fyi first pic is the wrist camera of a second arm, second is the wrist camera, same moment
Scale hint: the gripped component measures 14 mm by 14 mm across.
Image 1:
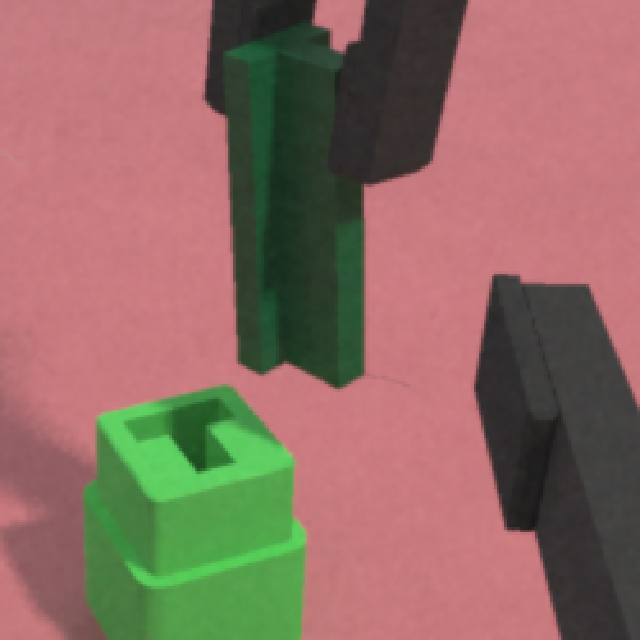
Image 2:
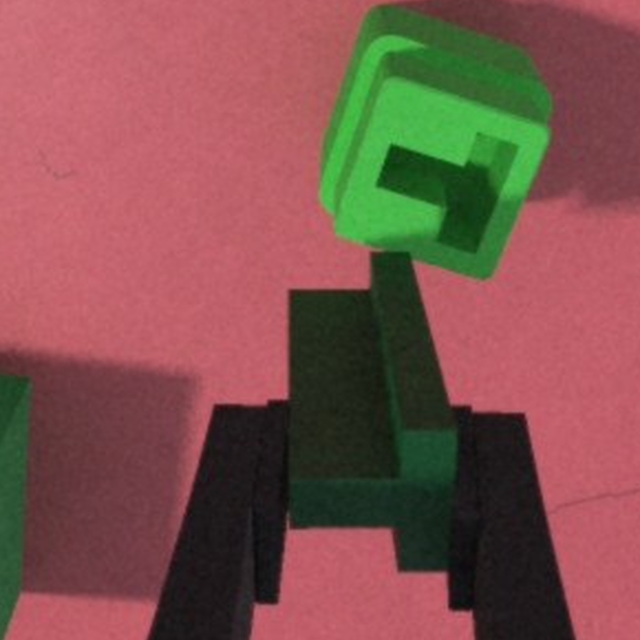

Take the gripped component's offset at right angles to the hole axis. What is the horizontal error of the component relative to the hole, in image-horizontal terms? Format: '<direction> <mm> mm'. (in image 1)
right 15.7 mm
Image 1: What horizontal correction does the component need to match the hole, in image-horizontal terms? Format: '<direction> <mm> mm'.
left 15.7 mm
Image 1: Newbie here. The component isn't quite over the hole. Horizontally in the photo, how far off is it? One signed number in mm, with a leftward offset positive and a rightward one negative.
-15.7 mm
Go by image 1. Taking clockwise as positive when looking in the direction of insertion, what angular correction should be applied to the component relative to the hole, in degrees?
17°
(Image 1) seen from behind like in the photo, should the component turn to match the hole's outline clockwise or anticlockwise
clockwise
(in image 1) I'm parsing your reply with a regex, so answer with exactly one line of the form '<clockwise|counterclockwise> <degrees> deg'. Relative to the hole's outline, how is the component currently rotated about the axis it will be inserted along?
counterclockwise 17 deg
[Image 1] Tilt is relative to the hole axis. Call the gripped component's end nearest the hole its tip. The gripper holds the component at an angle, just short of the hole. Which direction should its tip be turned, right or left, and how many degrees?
Left, 3 degrees
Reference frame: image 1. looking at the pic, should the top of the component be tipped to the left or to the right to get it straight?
right
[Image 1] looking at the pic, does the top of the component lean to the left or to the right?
left
